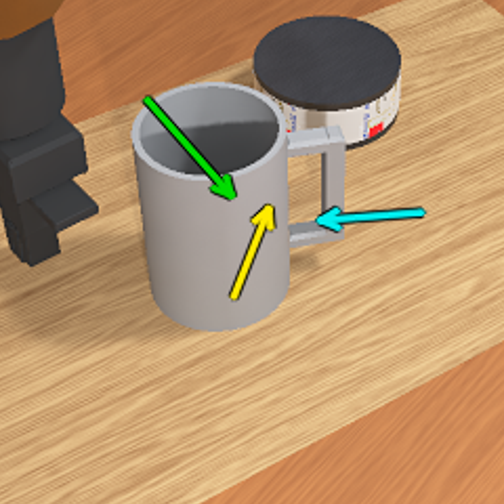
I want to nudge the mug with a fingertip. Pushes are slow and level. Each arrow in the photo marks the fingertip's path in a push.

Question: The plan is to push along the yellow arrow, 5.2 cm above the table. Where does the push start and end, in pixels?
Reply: From [233, 296] to [268, 208]

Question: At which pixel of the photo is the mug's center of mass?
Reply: [229, 214]

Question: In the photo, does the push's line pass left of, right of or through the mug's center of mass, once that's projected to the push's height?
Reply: Right of it

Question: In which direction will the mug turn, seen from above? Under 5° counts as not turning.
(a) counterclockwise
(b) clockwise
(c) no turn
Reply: a
